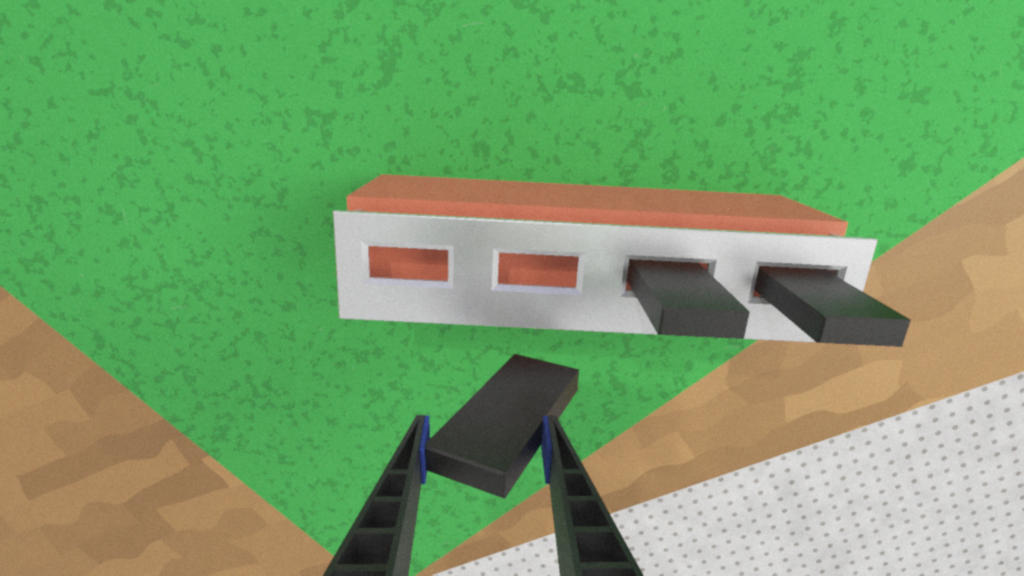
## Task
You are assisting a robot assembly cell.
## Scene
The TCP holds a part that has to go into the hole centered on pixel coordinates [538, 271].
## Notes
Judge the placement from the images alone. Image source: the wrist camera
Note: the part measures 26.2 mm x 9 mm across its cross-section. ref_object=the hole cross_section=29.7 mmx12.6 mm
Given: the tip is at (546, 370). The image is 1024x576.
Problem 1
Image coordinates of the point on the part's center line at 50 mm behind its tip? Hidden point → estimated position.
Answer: (484, 445)

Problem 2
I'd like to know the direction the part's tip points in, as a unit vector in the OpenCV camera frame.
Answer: [0.43, -0.31, 0.85]

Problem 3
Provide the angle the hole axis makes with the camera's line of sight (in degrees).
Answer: 19 degrees

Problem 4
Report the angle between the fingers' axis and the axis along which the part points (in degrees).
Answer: 27 degrees

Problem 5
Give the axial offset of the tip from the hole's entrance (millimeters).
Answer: 7 mm

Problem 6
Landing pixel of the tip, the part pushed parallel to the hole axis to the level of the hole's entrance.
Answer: (545, 362)

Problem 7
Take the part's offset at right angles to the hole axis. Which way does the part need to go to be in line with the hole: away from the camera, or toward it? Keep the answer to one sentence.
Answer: It needs to go toward the camera.

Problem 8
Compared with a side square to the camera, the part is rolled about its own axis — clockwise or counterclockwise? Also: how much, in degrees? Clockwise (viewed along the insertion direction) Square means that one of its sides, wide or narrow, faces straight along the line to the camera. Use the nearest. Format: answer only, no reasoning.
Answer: Counterclockwise, 31 degrees

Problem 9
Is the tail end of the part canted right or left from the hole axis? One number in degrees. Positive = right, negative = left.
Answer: -25
